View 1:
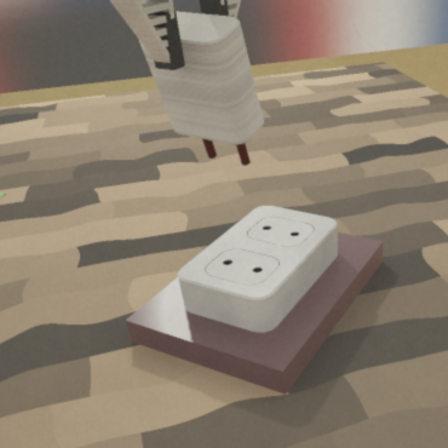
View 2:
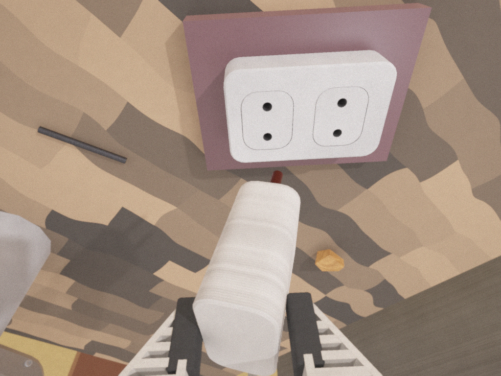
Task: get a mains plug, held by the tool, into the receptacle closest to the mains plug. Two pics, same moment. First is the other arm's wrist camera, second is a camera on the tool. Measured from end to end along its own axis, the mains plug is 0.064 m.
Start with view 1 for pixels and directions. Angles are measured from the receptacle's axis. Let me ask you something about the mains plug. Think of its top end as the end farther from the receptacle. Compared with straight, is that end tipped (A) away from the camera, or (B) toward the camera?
B
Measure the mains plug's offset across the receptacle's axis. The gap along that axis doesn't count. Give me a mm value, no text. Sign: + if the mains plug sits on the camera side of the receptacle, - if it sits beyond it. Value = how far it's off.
1.1
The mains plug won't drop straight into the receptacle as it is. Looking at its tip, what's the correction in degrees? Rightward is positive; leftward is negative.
-8°
